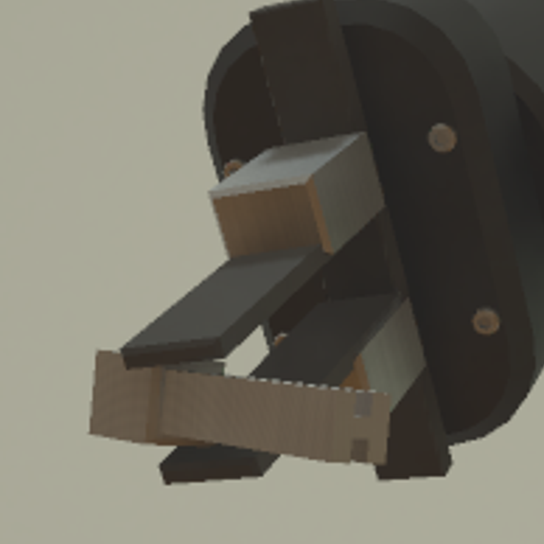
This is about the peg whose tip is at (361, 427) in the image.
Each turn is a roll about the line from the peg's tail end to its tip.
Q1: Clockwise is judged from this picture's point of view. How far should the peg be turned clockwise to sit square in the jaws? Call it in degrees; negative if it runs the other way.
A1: -28
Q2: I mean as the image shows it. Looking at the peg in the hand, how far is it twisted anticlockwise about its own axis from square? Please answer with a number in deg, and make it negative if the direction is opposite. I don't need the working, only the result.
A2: -28
